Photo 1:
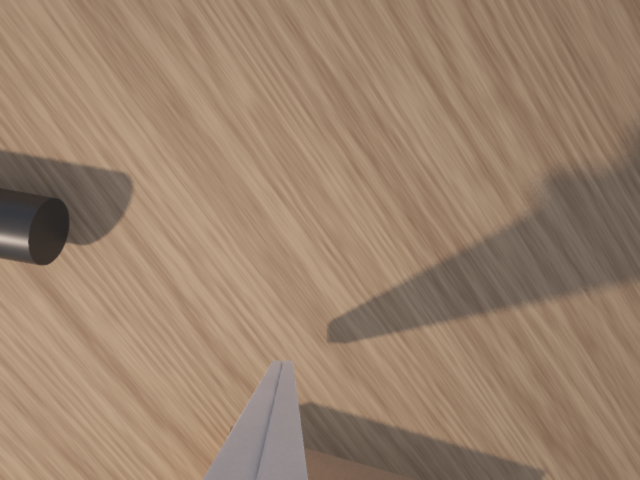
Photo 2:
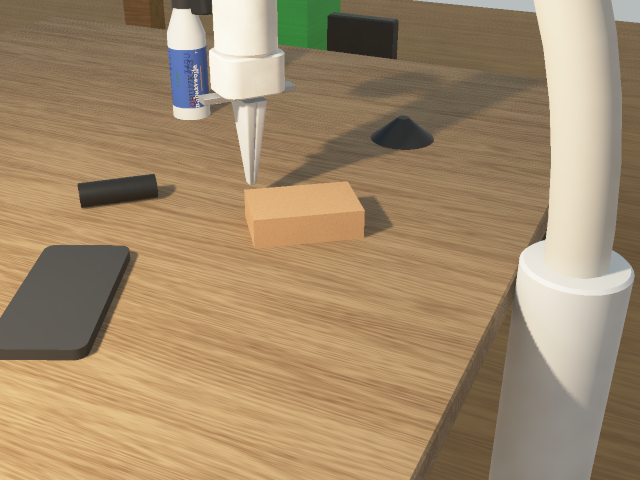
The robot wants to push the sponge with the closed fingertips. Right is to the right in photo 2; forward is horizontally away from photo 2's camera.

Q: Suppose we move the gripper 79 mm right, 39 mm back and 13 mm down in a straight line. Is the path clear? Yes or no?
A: No
